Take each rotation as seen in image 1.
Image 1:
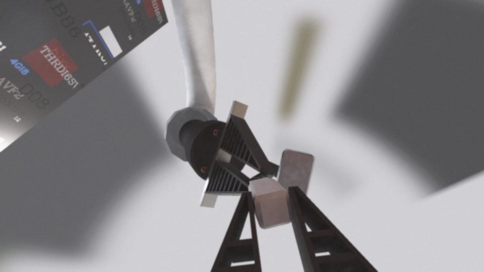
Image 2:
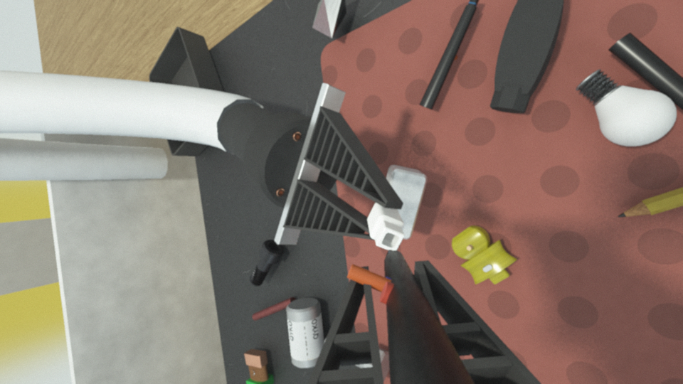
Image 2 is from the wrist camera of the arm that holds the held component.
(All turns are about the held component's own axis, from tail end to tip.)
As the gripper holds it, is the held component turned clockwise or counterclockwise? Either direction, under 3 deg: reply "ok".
Counterclockwise
